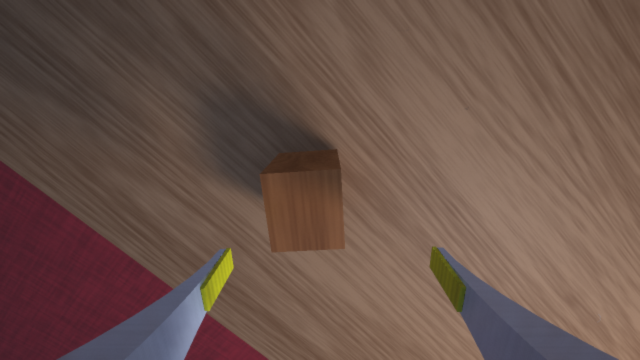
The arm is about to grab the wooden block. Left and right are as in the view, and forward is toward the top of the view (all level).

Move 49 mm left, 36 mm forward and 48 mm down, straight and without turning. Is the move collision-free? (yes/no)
no

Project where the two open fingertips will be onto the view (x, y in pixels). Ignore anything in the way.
[172, 154] and [319, 151]

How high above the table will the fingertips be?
23 mm

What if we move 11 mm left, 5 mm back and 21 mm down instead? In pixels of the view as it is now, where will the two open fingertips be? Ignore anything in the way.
[227, 241] and [391, 240]

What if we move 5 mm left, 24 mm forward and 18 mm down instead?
[229, 193] and [410, 190]

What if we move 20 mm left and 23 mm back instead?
[196, 298] and [380, 298]

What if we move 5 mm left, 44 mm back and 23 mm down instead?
[245, 298] and [395, 298]

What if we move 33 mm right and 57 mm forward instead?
[304, 125] and [544, 119]

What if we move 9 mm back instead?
[234, 274] and [427, 273]

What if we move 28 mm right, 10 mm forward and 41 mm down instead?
[304, 201] and [454, 199]

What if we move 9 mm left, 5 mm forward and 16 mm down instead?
[225, 229] and [399, 227]
